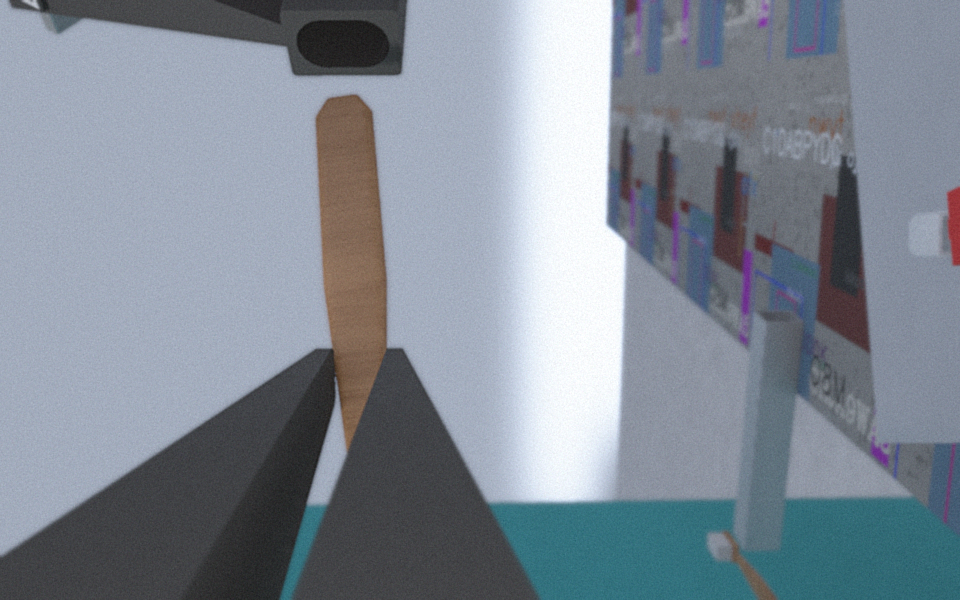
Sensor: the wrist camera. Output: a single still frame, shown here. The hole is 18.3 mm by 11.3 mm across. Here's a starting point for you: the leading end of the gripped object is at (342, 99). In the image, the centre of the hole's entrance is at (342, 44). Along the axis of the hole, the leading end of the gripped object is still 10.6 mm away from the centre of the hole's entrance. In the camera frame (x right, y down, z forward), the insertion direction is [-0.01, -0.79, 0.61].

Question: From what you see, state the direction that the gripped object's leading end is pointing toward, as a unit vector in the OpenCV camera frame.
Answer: [-0.12, -0.89, 0.44]
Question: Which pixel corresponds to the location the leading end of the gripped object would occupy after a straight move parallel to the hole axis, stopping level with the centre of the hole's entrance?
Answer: (347, 65)
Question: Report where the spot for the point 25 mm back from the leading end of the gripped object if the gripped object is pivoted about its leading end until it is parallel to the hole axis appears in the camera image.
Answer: (330, 191)
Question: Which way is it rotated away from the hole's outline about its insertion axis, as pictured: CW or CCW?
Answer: CCW
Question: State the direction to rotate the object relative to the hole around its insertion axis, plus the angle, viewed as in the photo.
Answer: clockwise, 4.6°
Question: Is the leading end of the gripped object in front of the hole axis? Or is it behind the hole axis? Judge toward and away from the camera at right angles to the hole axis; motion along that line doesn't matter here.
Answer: behind
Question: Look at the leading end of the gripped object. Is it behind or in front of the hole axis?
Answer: behind
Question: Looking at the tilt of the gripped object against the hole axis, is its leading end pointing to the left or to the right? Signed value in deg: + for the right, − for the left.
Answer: -9.1
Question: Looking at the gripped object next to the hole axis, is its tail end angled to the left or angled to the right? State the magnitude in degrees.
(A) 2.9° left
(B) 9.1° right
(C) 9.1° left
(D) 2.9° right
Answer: B
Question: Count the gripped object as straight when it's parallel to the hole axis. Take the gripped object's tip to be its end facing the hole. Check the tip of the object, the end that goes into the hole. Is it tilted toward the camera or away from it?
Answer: Toward the camera
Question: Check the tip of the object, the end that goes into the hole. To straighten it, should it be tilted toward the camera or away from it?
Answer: Away from it
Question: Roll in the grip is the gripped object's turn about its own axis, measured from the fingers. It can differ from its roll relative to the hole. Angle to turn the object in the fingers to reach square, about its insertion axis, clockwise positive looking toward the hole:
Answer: +3.9°
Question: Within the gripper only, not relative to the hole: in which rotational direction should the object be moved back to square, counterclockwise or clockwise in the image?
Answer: Clockwise
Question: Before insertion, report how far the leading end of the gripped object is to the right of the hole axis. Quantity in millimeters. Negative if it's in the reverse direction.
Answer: 1
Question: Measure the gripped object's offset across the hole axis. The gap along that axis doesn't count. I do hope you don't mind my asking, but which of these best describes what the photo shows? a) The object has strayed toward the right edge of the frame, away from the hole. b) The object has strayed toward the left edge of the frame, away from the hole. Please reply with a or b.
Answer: a
